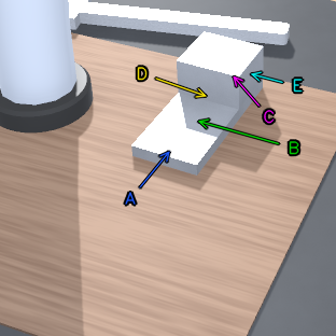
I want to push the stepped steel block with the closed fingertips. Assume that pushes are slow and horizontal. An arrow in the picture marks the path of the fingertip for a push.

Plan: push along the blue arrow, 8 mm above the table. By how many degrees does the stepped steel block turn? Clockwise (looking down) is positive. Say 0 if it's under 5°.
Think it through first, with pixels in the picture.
The push goes from [140, 187] to [168, 152].
In the picture, it goes mostly up.
The center of mass is at [212, 89]. Projected to the push's height, it's at [212, 98].
The push's line passes through the center of mass.
Pushing up, through the center of mass, slides it with almost no turn.
Answer: 0
